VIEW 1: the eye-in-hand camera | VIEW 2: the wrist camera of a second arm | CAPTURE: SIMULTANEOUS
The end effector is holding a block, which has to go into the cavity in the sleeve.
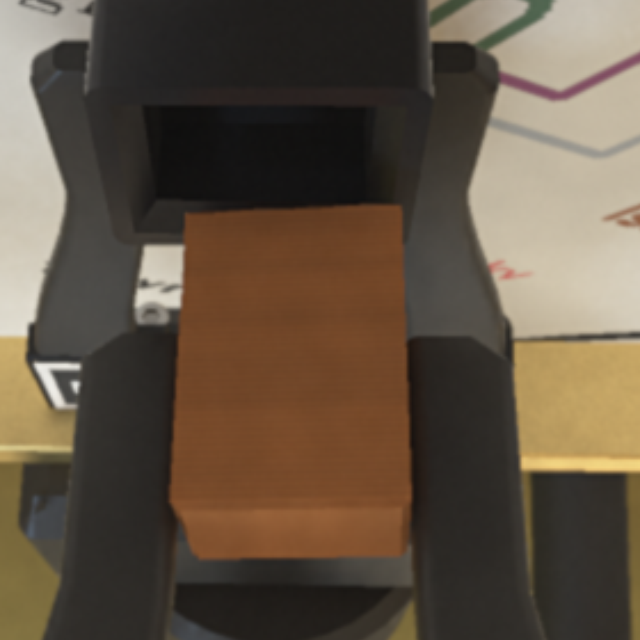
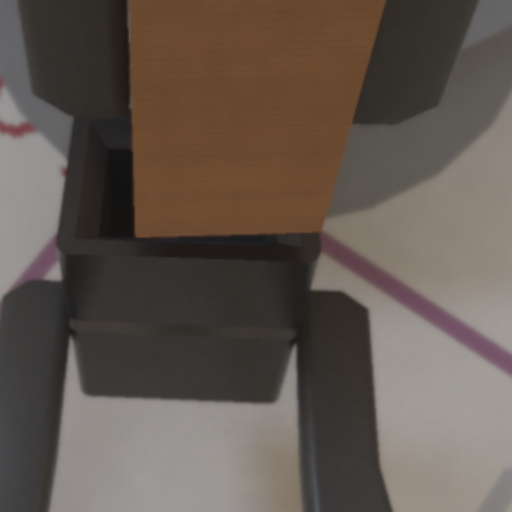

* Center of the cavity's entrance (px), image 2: (189, 179)
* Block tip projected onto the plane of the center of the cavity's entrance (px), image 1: (297, 210)
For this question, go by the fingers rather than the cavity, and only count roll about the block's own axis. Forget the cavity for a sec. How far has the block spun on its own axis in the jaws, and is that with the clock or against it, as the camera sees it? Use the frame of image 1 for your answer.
5 degrees against the clock
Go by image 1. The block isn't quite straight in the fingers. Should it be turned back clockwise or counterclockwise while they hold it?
It should be turned back clockwise, 5 degrees.
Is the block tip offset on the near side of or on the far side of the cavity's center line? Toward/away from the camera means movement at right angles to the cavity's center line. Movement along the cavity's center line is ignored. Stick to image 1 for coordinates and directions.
Far side
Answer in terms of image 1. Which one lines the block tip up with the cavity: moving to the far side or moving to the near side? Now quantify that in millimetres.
4.1 mm to the near side
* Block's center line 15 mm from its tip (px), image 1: (295, 433)
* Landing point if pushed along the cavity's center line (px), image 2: (220, 216)
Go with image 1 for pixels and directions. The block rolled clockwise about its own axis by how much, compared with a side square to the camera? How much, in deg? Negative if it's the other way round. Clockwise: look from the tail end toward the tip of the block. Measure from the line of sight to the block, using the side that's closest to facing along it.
-4
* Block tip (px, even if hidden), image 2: (223, 192)
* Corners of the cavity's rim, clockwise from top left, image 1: (139, 122), (377, 124), (366, 221), (155, 219)
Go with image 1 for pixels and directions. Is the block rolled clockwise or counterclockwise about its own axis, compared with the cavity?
Counterclockwise
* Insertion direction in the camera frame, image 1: [0.03, -0.92, 0.39]
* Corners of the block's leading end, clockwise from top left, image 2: (139, 156), (298, 151), (312, 231), (142, 236)
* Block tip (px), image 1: (297, 245)
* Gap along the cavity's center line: 3.0 mm
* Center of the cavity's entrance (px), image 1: (259, 175)
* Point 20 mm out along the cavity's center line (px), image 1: (252, 435)
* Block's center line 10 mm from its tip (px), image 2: (233, 94)
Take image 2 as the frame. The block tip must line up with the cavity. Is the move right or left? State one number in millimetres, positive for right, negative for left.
-2.9
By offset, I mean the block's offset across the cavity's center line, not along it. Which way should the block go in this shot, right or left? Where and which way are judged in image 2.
It should go left.
